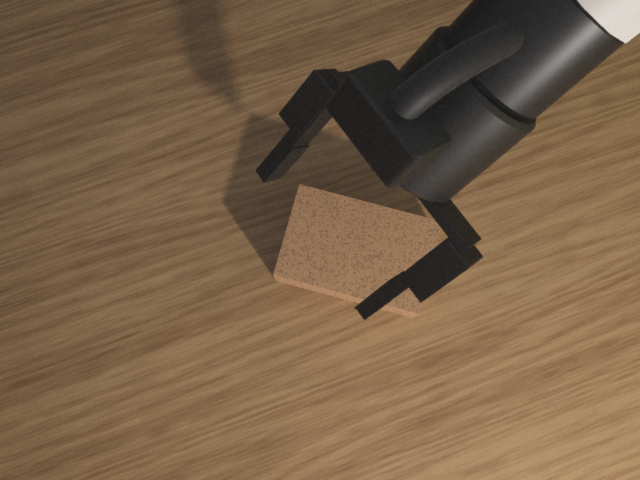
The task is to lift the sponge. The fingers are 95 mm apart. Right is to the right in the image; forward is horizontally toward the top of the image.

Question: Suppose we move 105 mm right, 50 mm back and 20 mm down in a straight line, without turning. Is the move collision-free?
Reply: Yes.
